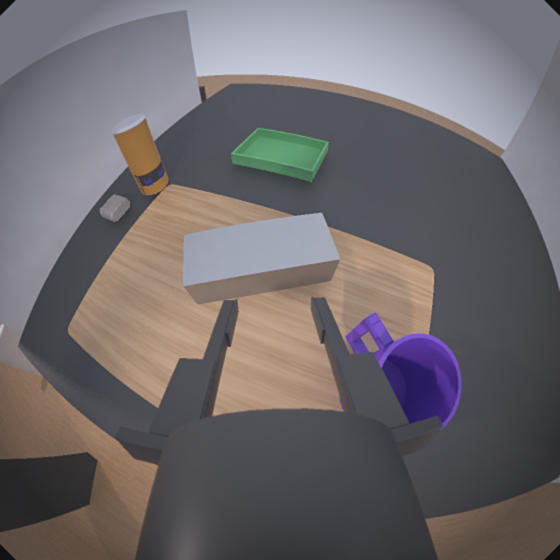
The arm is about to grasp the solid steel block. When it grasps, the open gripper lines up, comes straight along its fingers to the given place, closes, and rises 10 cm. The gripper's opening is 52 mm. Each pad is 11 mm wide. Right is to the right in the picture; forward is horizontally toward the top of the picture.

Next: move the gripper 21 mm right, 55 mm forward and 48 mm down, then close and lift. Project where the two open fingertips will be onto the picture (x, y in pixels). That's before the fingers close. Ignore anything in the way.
[270, 271] and [322, 270]

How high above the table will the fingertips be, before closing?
39 mm

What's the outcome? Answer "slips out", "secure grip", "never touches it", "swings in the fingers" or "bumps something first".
bumps something first

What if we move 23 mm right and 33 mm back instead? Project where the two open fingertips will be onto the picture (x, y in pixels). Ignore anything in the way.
[269, 351] and [346, 346]

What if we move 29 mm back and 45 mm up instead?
[221, 326] and [325, 323]
